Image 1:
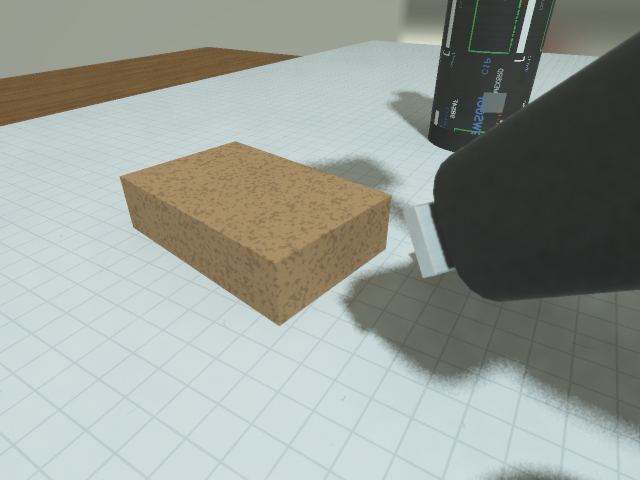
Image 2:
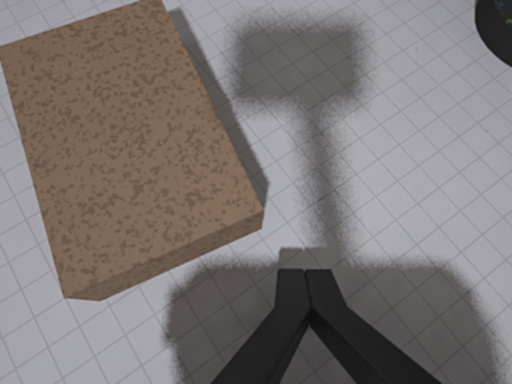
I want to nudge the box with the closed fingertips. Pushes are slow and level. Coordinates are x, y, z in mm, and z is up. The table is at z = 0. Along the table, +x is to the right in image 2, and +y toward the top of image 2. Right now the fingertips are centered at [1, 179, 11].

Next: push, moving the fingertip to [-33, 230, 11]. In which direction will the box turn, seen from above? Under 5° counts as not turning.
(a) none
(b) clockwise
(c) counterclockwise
c

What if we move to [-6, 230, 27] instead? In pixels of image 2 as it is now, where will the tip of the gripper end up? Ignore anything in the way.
[284, 133]
